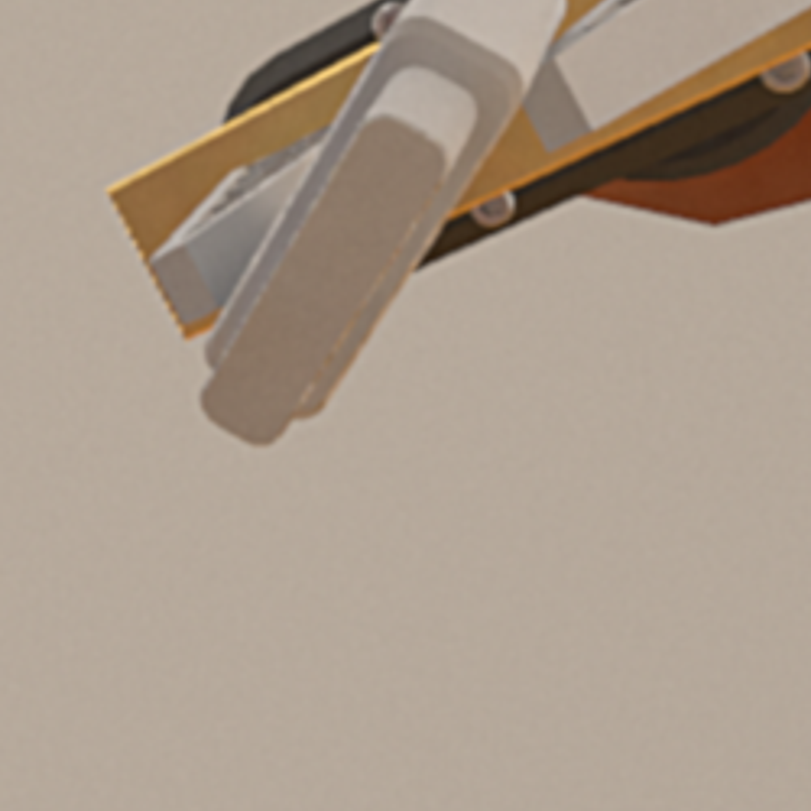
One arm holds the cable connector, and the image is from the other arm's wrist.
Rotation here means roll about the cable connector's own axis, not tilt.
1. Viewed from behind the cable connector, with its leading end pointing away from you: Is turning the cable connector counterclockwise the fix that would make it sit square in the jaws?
yes
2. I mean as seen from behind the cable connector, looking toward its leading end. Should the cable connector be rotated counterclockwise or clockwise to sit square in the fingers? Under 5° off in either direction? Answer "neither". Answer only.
counterclockwise
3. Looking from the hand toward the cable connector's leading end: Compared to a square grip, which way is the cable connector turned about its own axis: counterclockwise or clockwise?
clockwise
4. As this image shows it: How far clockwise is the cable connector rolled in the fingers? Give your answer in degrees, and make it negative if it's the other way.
-31
